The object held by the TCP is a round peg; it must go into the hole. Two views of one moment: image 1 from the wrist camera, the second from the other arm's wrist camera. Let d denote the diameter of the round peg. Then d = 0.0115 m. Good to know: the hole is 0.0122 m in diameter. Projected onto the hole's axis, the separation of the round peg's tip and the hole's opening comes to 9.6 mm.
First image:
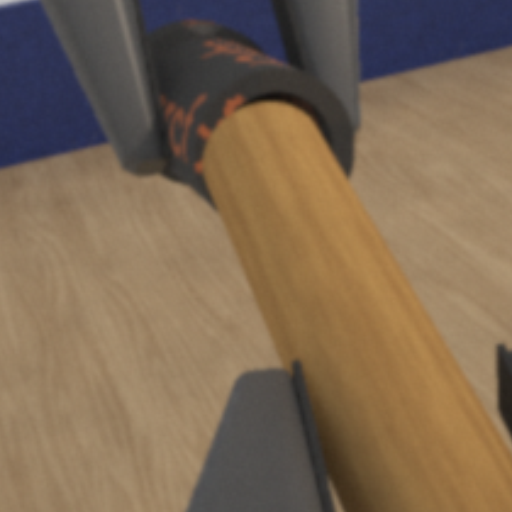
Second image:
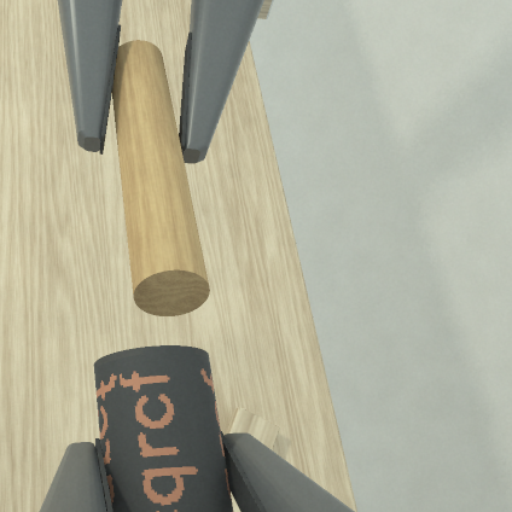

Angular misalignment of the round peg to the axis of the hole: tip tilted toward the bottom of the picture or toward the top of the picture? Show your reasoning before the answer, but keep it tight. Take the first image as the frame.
Tip at (262, 157)
30 mm back along its center line: (363, 357)
If it were straight, that would be at (379, 236)
The difference has a component of 126.8 px toward the bottom of the picture
At about 13.52 px/mm, that's 126.8 / 13.52 = 9.4 mm
Its tail end leans asin(9.4 / 30) = 18° that way, so its tip points toward the top of the picture
=> up

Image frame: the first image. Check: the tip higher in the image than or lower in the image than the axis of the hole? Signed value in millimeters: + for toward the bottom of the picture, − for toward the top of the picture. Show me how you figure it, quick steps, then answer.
Tip at (262, 157), hole at (276, 151)
Gap along the axis ≈ 9.6 mm
Pushed straight in, it lands at (235, 139)
Its miss has a component of 14.0 px toward the top of the picture
Scale that way ≈ 9.87 px/mm
Offset = 14.0 / 9.87 = 1.4 mm
=> -1.4

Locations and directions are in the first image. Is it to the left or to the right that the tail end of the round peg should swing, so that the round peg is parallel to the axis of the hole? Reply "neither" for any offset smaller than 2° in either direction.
neither

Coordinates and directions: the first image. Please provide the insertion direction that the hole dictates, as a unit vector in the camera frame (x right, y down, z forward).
[-0.22, -0.04, 0.97]

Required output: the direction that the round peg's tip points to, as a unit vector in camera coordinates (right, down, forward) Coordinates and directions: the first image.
[-0.19, -0.35, 0.92]

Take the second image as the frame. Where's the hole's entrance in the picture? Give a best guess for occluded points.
(150, 361)

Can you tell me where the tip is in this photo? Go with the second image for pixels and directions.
(171, 294)

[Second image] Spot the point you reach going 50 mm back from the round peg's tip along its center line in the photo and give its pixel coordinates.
(141, 97)

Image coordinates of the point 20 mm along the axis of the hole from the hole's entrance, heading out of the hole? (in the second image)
(135, 238)

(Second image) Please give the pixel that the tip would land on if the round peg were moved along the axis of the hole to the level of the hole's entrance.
(180, 356)
